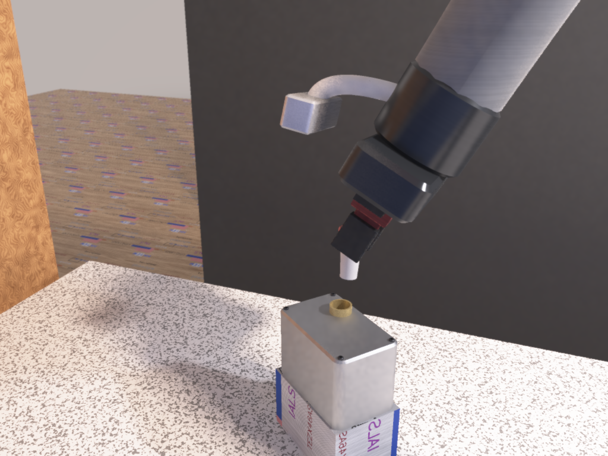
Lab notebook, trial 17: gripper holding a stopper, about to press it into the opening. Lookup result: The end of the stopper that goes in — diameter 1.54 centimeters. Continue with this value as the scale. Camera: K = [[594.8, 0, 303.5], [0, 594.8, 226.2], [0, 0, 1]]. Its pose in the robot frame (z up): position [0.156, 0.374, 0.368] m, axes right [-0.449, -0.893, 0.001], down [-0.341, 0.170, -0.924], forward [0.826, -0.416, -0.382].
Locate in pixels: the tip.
(348, 276)
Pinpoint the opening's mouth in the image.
(340, 304)
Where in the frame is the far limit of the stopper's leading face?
(348, 273)
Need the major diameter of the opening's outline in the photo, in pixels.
19 px
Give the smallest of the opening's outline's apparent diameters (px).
10 px
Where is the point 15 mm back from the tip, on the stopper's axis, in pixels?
(349, 258)
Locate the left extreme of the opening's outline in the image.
(331, 304)
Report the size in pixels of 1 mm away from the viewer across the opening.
0.6
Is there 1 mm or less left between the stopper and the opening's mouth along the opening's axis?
no
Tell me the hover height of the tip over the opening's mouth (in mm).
28 mm
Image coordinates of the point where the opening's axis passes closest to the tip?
(341, 273)
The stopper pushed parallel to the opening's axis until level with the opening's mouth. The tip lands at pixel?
(347, 308)
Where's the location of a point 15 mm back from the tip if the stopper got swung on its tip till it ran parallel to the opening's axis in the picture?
(348, 259)
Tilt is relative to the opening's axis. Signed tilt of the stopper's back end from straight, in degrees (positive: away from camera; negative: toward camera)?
+6°
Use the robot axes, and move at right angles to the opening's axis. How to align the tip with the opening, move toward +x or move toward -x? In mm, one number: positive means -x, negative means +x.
-7
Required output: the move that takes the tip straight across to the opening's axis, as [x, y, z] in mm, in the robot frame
[7.3, 1.9, 0.0]
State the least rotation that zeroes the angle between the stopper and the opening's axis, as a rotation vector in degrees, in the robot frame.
[-6, -4, 0]
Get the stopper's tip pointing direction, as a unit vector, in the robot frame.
[-0.06, 0.10, -0.99]
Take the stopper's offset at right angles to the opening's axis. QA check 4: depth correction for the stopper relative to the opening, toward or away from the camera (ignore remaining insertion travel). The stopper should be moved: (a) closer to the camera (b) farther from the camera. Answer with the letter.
b
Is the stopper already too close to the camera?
Yes
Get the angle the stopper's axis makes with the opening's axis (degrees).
7 deg
